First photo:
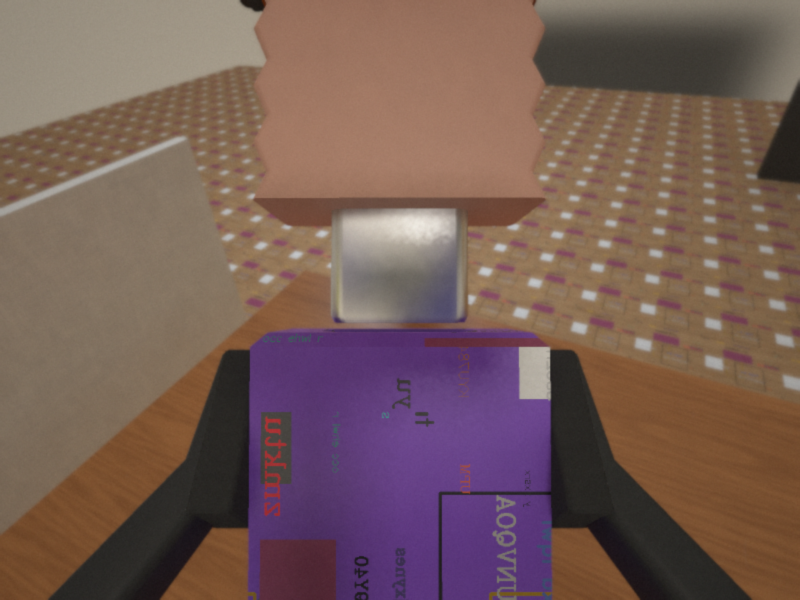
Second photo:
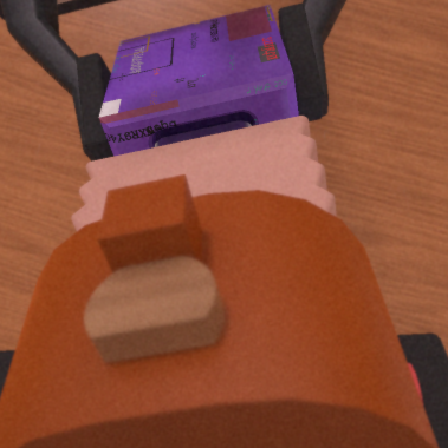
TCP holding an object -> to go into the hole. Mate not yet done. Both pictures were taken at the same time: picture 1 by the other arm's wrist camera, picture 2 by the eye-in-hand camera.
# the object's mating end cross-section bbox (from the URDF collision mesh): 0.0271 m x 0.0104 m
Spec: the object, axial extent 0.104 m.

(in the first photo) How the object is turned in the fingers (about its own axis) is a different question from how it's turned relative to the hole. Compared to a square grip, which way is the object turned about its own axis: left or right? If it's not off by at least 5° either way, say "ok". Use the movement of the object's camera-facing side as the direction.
Right
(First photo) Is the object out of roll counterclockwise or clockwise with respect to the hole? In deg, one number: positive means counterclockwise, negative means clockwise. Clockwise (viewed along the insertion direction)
0
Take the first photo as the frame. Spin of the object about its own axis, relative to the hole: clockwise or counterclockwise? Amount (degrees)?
0°
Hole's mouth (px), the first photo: (399, 330)
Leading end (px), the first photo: (399, 322)
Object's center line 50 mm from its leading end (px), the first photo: (399, 77)
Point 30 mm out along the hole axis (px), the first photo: (399, 182)
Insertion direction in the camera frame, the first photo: [0.00, 1.00, -0.02]
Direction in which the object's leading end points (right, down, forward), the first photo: [0.00, 1.00, -0.02]
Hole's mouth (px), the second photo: (205, 142)
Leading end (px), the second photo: (205, 145)
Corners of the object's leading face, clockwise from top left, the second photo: (154, 139), (248, 118), (255, 151), (164, 170)
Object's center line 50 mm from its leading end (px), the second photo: (209, 264)
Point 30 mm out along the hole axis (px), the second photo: (207, 204)
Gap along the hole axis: 2 mm
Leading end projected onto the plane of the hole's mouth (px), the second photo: (205, 142)
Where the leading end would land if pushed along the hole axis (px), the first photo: (399, 330)
